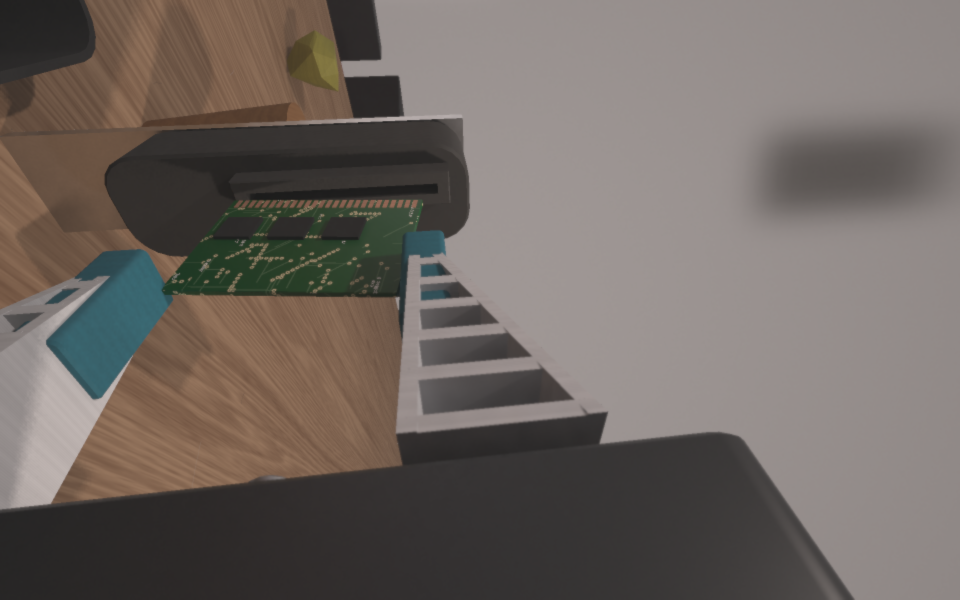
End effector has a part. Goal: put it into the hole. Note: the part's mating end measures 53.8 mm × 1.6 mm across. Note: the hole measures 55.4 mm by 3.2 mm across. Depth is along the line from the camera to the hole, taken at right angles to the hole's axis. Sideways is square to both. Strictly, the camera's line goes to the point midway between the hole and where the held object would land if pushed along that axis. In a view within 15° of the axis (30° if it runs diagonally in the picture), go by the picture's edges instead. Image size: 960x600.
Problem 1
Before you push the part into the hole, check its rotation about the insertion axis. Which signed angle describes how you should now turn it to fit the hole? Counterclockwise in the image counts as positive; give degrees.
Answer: -2°
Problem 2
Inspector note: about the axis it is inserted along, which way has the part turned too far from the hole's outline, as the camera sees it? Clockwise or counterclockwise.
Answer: counterclockwise
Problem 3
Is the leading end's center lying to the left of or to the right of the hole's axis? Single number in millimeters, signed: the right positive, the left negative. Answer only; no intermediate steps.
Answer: -3.5
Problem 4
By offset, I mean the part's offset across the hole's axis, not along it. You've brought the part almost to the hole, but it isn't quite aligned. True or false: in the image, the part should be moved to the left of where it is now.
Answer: False
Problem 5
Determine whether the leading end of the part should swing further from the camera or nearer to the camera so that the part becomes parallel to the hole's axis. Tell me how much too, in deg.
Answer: Further, 11 degrees
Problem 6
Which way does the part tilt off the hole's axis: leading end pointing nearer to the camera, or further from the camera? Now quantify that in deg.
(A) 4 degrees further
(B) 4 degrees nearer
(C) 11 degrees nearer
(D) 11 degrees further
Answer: C
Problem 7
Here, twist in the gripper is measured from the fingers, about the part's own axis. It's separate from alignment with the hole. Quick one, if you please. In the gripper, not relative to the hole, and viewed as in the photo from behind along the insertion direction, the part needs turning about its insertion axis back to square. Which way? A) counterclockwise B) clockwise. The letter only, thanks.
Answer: B
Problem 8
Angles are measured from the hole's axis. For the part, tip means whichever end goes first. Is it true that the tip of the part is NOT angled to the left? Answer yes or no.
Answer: yes
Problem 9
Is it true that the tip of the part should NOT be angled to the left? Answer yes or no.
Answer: no
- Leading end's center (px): [328, 202]
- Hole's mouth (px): [344, 193]
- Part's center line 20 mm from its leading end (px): [303, 246]
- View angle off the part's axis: 39 degrees
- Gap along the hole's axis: 7.6 mm
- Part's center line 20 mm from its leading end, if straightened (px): [315, 237]
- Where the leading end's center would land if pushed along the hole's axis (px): [332, 190]
